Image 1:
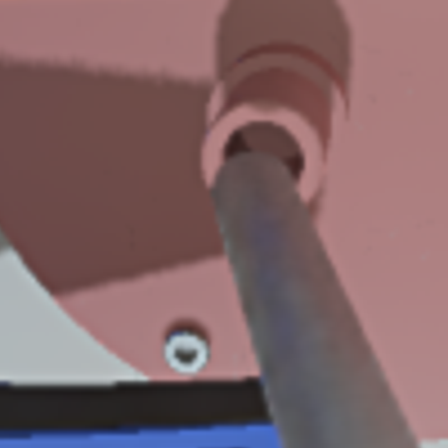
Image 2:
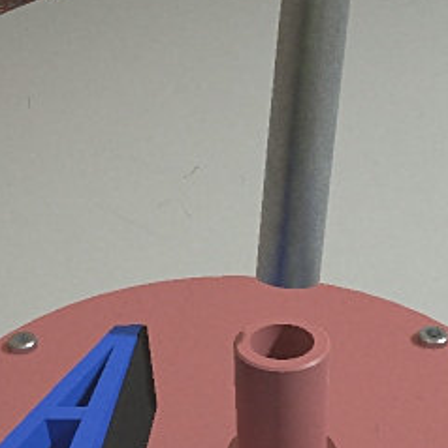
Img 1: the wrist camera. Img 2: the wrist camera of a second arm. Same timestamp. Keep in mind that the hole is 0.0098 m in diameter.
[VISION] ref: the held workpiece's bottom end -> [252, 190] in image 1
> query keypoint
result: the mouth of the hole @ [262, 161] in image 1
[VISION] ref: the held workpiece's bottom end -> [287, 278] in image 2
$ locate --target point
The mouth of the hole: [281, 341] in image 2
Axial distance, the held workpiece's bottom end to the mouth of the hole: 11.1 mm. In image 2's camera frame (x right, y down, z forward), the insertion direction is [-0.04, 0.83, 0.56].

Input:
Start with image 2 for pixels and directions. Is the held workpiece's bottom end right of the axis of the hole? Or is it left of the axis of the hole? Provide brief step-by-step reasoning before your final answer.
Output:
Tip at [287, 278], hole at [281, 341]
Gap along the axis ≈ 11.1 mm
Pushed straight in, it lands at [287, 342]
Its miss has a component of 5.2 px right
Scale that way ≈ 6.64 px/mm
Offset = 5.2 / 6.64 = 0.8 mm
So: right

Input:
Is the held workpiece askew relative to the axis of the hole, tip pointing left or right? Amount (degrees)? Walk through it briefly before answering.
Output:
Tip at [287, 278]
30 mm back along its center line: [308, 70]
If it were straight, that would be at [290, 77]
The difference has a component of 18.4 px right
At about 7.59 px/mm, that's 18.4 / 7.59 = 2.4 mm
Its tail end leans asin(2.4 / 30) = 5° that way, so its tip points left
So: 5° left

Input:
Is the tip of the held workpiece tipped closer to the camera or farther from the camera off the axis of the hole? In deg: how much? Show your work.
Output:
If it were straight, the held workpiece would be seen about 60° from end-on
It's seen about 72° from end-on
Its tail end leans 72 - 60 = 12° farther from the camera, so its tip points closer to the camera
So: 12° closer
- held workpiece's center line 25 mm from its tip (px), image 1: [282, 273]
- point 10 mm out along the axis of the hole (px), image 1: [254, 181]
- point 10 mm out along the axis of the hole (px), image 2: [282, 283]
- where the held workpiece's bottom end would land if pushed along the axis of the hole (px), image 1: [261, 167]
